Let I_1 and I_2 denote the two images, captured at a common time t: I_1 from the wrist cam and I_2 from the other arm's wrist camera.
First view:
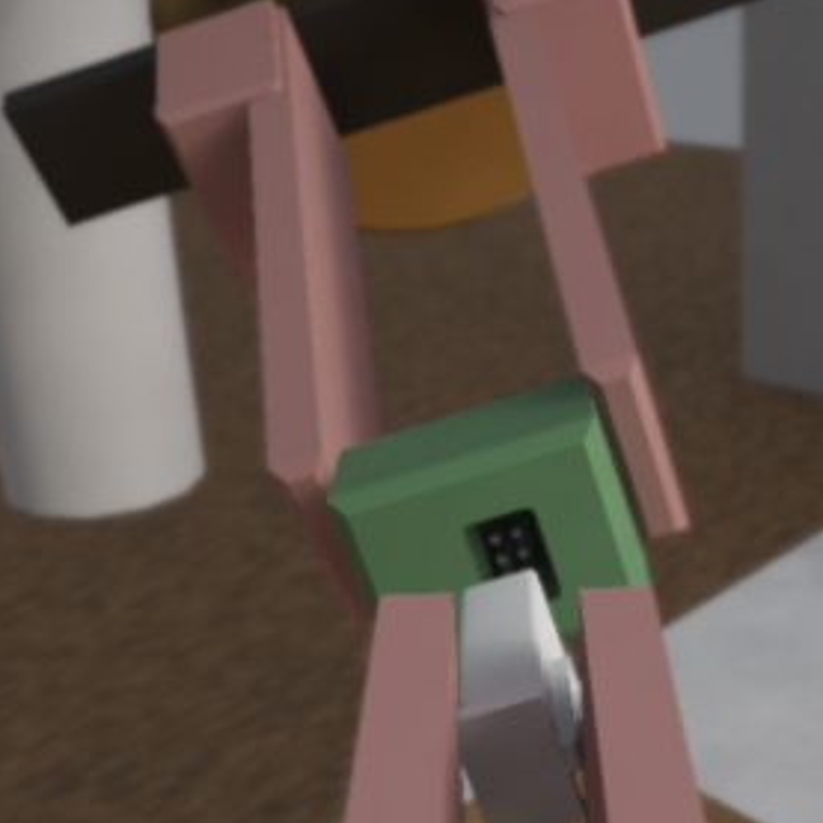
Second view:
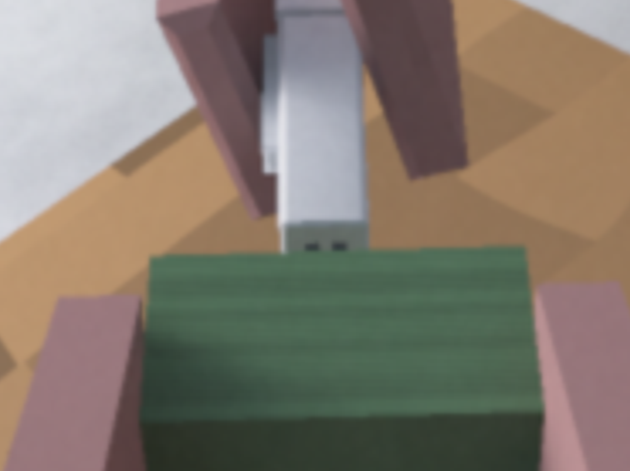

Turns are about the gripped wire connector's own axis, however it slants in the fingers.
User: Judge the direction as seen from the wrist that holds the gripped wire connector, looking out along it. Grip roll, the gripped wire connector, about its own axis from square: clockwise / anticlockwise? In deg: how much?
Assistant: anticlockwise, 16°
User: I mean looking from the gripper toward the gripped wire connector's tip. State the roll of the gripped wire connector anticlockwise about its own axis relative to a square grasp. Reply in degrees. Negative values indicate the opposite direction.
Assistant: 16
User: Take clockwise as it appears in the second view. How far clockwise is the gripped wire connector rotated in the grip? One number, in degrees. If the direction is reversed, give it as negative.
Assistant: 16
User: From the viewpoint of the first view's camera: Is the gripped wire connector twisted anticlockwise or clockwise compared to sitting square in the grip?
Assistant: anticlockwise
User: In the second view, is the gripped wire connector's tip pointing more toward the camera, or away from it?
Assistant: toward
